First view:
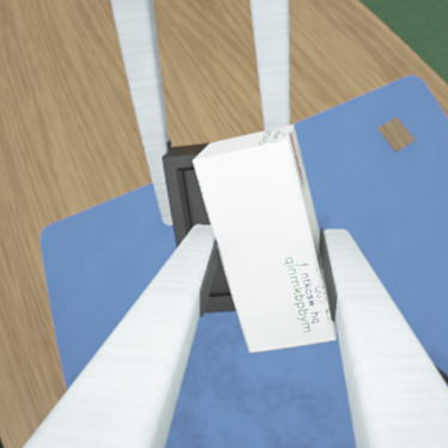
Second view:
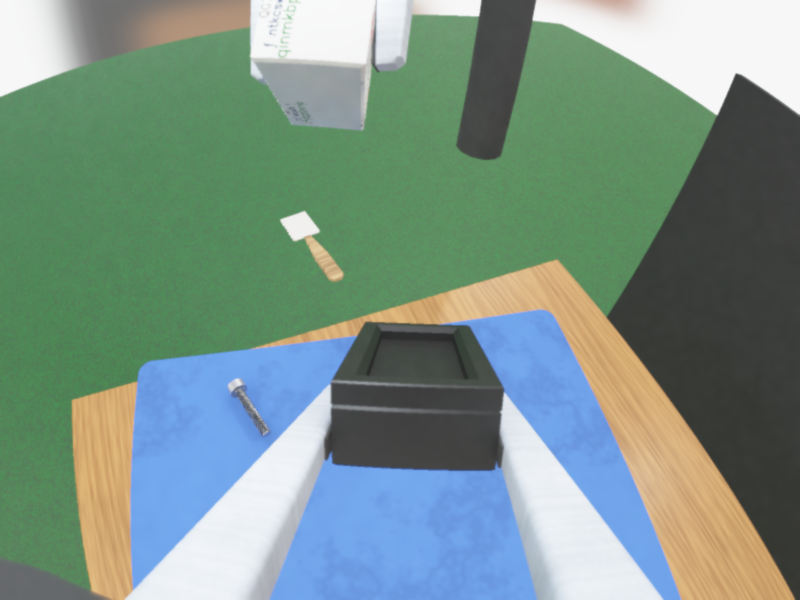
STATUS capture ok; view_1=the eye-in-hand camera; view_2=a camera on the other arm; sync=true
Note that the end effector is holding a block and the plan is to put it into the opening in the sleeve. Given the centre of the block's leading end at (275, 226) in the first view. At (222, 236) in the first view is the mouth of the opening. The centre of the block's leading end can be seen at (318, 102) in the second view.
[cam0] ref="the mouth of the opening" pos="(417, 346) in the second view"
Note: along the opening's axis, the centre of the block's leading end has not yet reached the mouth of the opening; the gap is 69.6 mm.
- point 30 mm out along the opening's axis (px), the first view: (212, 263)
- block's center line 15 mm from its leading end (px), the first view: (270, 247)
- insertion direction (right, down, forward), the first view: [0.08, -0.14, 0.99]
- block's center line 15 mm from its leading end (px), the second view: (326, 51)
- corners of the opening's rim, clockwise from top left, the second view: (381, 325), (453, 328), (471, 377), (364, 373)
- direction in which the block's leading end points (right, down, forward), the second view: [-0.11, 0.99, 0.13]
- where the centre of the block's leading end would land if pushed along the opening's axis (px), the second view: (313, 366)
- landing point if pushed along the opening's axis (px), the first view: (280, 170)
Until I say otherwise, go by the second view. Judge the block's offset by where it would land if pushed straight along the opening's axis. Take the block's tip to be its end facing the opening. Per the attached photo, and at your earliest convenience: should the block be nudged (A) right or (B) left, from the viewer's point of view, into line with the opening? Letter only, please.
A
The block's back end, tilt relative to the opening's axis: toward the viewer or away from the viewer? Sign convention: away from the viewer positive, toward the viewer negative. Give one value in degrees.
1
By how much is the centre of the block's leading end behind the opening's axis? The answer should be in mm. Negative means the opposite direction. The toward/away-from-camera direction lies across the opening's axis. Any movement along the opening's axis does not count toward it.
-23.4
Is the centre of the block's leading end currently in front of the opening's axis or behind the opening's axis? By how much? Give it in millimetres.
23.4 mm in front
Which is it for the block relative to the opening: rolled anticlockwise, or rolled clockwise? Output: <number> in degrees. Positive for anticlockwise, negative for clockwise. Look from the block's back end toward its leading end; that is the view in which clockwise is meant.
7
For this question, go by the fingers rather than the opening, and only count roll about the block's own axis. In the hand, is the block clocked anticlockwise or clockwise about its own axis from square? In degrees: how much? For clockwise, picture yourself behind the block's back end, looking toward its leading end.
16° anticlockwise
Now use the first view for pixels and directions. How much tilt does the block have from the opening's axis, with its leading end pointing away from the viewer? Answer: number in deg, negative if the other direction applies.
-3
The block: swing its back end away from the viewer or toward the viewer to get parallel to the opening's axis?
toward
